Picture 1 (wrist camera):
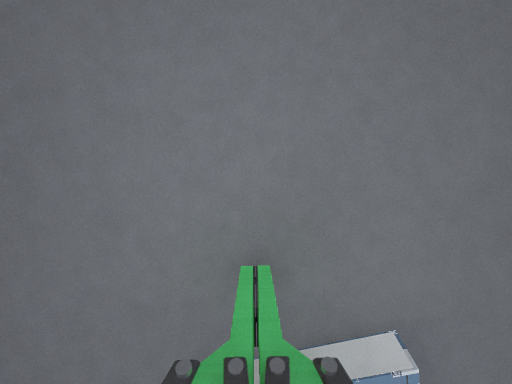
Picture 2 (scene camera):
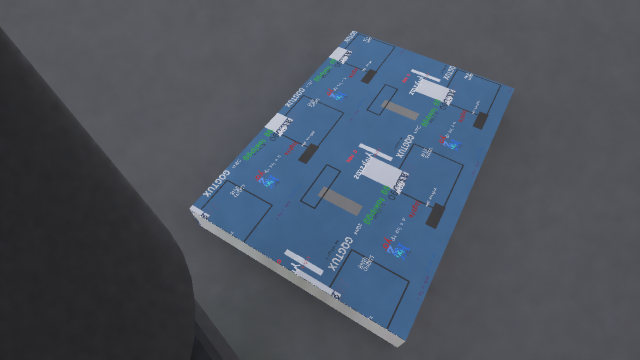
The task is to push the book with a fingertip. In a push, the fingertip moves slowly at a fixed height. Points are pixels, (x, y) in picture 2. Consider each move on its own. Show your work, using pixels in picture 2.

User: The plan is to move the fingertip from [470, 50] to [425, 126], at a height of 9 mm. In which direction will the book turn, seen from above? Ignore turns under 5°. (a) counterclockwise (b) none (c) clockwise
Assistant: Center of mass: [369, 151]
Looking along the push, its line passes 25 mm left of the center of mass.
Pushing on the left turns it clockwise.
Answer: c

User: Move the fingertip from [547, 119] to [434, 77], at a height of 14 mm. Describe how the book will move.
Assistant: Center of mass: [369, 151]
Looking along the push, its line passes 95 mm right of the center of mass.
Pushing on the right turns it counterclockwise.
Answer: It slides, and turns counterclockwise by about 25° (seen from above).
